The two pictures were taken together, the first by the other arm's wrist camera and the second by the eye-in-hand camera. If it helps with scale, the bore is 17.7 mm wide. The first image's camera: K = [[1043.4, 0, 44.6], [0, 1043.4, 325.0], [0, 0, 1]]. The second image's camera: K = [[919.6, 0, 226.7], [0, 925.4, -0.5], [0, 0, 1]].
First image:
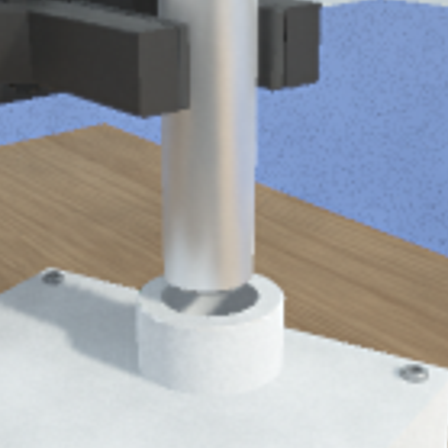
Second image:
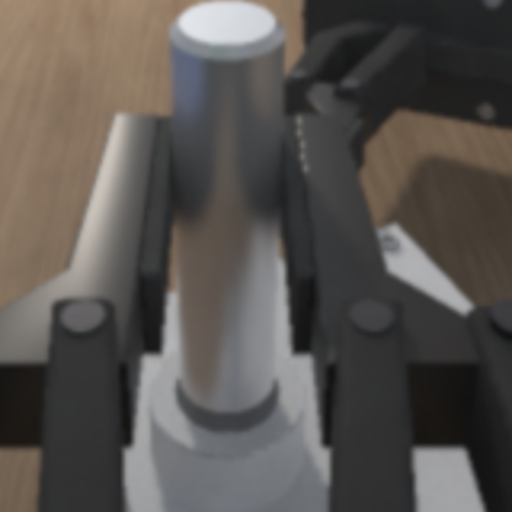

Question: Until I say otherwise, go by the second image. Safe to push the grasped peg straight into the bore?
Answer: Yes. It's lined up and straight, so slide it straight in.
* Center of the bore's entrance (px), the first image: (209, 295)
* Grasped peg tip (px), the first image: (208, 280)
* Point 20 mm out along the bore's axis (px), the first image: (209, 190)
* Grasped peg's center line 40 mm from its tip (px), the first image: (207, 56)
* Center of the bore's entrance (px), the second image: (227, 389)
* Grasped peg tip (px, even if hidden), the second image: (227, 379)
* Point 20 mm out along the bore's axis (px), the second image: (227, 297)
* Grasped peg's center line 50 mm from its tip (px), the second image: (227, 123)
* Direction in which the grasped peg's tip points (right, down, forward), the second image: [0.00, 0.90, 0.43]
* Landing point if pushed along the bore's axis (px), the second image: (227, 391)
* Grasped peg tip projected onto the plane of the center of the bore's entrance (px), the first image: (208, 294)
